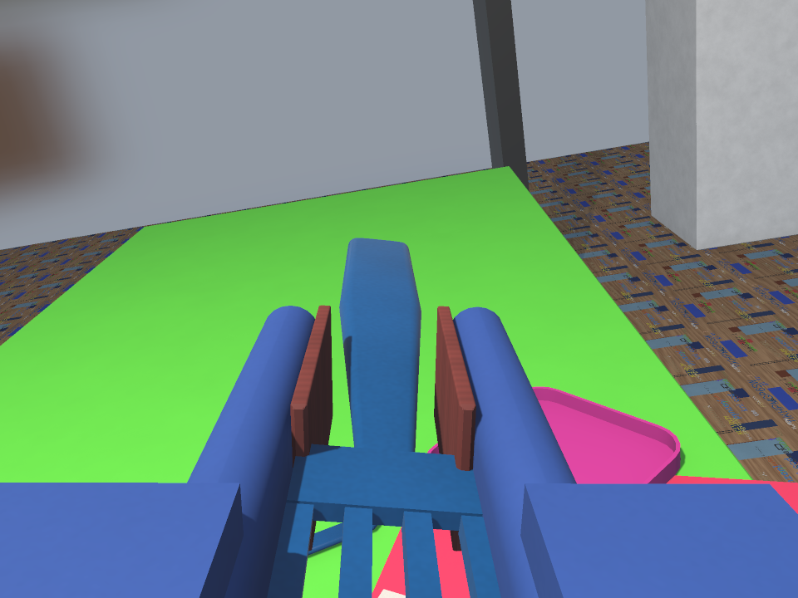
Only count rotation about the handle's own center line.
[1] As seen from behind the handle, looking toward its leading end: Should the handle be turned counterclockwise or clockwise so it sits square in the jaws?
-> Counterclockwise

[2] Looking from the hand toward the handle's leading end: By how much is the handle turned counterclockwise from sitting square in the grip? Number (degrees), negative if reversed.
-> -5

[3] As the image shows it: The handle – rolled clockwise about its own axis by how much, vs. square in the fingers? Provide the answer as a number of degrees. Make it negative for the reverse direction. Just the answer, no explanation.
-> 5

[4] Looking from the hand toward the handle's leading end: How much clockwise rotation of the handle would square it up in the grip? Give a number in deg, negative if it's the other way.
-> -5
